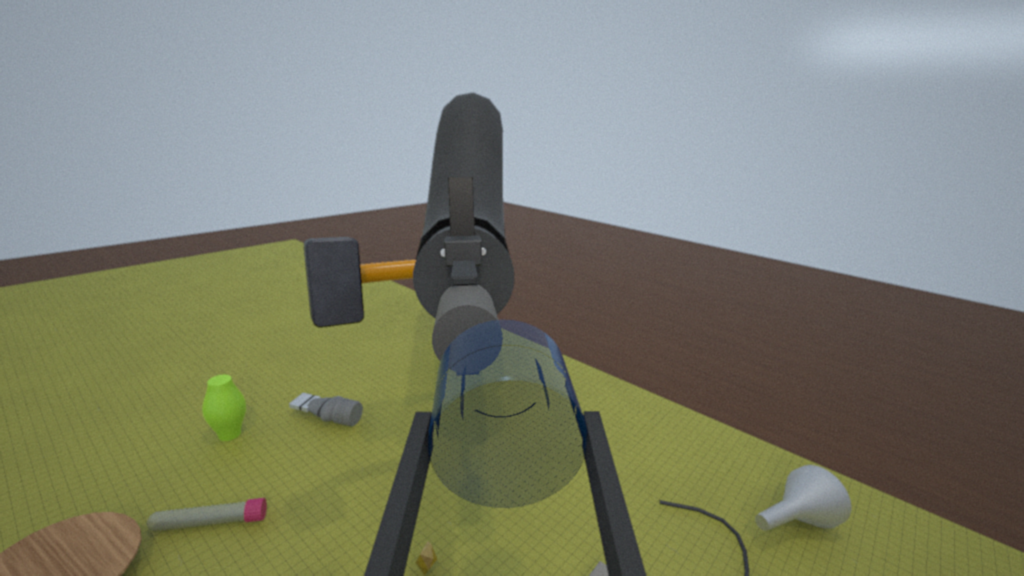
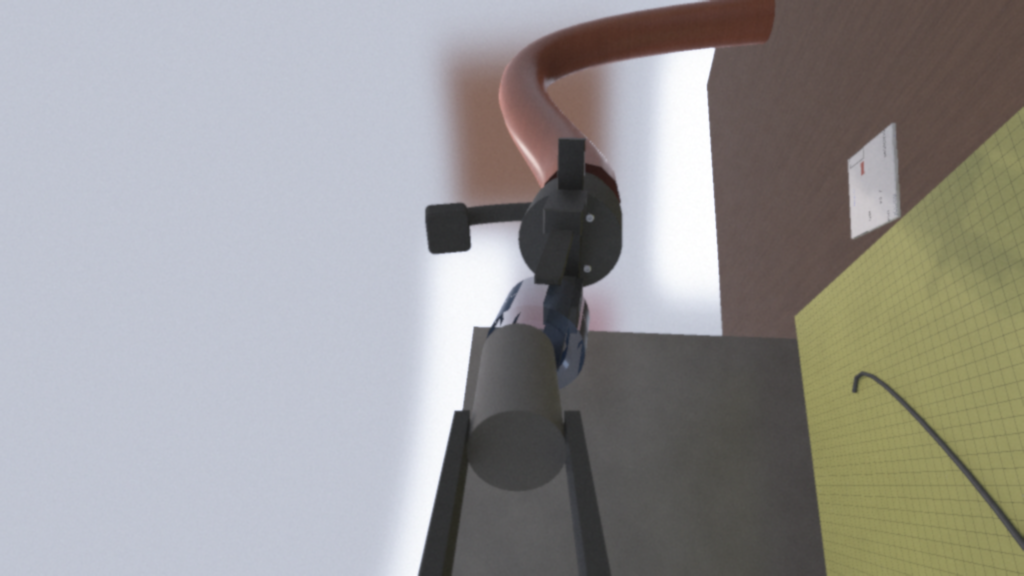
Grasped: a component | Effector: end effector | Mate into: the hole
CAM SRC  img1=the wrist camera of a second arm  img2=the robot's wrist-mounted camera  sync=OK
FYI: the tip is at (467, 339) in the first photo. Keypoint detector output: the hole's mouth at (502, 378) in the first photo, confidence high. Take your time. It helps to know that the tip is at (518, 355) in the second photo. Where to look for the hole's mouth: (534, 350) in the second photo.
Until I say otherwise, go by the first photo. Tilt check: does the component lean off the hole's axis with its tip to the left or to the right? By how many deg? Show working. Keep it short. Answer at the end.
Tip at (467, 339)
30 mm back along its center line: (466, 319)
If it were straight, that would be at (468, 306)
The difference has a component of 2.7 px to the left
At about 2.41 px/mm, that's 2.7 / 2.41 = 1.1 mm
Its back end leans asin(1.1 / 30) = 2° that way, so its tip points to the right
Answer: Right, 2°

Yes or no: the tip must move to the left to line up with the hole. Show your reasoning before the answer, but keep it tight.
Tip at (467, 339), hole at (502, 378)
Gap along the axis ≈ 23.2 mm
Pushed straight in, it lands at (466, 373)
Its miss has a component of 35.9 px to the left
Scale that way ≈ 3.21 px/mm
Offset = 35.9 / 3.21 = 11.2 mm
Answer: No

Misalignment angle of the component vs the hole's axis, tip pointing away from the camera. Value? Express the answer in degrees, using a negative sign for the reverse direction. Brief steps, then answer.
Tip at (467, 339)
30 mm back along its center line: (466, 319)
If it were straight, that would be at (468, 306)
The difference has a component of 12.2 px further from the camera
At about 2.2 px/mm, that's 12.2 / 2.2 = 5.5 mm
Its back end leans asin(5.5 / 30) = 11° that way, so its tip points nearer to the camera
Answer: -11

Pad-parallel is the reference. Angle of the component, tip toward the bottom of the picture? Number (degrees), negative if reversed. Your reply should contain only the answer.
0

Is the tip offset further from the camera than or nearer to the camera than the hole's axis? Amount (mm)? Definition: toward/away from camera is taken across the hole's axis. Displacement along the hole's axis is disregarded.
Nearer, 2.1 mm

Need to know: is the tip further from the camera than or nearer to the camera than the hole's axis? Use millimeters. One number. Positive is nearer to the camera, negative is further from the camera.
2.1
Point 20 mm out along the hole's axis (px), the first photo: (499, 348)
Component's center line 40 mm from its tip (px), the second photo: (517, 428)
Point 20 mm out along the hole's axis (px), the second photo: (525, 378)
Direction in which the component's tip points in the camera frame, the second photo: [0.02, -0.36, 0.93]
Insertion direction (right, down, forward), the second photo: [0.20, -0.39, 0.90]
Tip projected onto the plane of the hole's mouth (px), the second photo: (529, 325)
